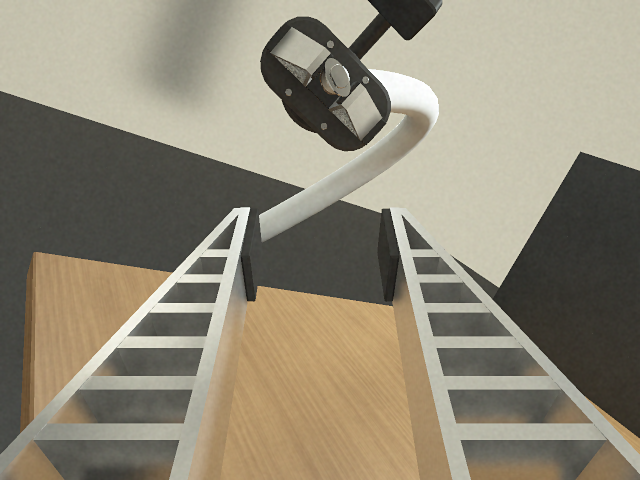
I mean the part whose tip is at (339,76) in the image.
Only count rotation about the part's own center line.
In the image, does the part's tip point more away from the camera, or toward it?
Toward

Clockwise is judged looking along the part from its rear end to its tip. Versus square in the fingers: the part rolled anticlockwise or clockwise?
Anticlockwise

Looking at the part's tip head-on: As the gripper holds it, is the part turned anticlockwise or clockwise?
Clockwise
